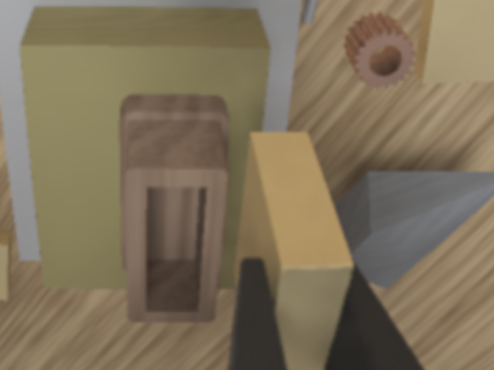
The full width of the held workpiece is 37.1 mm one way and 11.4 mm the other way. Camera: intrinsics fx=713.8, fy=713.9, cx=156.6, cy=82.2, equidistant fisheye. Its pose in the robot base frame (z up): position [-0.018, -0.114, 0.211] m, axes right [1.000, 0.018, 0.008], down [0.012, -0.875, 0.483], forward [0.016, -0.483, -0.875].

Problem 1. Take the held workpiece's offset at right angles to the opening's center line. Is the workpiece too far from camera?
No
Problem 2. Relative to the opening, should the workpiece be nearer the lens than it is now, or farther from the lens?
Farther
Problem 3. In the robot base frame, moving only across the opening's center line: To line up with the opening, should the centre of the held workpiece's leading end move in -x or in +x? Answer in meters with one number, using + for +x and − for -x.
-0.0193
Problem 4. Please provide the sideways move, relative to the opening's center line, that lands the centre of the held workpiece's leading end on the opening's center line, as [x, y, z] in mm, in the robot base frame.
[-19.3, -16.9, 0.0]
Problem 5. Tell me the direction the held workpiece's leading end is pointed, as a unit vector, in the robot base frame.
[-0.01, 0.01, -1.00]
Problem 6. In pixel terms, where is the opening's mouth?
(174, 254)
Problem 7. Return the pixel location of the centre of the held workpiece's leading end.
(268, 205)
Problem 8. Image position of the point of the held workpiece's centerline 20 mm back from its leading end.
(283, 271)
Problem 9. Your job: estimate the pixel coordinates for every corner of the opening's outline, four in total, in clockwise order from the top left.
(146, 186), (207, 187), (198, 311), (145, 311)
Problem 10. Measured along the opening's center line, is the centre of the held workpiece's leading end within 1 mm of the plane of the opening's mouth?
no
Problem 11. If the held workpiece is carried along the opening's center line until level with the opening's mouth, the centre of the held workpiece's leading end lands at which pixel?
(266, 196)
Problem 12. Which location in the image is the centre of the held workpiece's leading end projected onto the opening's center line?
(174, 264)
